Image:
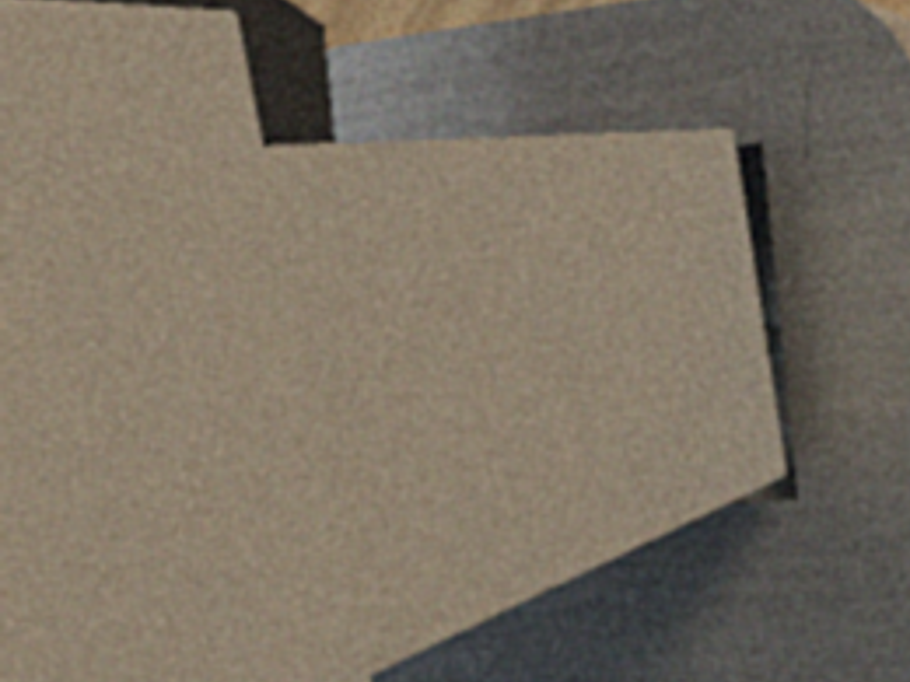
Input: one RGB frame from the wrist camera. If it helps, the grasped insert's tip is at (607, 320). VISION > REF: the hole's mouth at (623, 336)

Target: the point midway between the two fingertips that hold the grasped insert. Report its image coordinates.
(307, 464)
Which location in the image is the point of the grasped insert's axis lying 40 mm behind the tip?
(169, 421)
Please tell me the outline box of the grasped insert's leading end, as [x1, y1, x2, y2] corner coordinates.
[431, 129, 786, 496]
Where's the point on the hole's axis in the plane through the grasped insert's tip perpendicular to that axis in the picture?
(589, 338)
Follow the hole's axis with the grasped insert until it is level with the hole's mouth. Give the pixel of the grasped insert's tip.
(640, 319)
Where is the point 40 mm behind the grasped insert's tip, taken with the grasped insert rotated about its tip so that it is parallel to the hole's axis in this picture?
(155, 337)
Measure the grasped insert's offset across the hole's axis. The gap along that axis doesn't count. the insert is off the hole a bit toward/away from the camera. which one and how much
toward, 2 mm
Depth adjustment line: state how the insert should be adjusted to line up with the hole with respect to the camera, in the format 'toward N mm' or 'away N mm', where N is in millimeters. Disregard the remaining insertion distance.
away 2 mm
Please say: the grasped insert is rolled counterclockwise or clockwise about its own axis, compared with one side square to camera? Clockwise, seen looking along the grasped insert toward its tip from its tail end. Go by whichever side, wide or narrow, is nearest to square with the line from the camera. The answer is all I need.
clockwise
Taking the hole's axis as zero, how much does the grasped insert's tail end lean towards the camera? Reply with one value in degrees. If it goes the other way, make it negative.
0
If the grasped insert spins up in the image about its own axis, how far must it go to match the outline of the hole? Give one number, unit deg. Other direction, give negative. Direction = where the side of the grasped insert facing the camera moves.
0
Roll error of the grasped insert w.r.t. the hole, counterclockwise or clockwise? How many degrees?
0 degrees
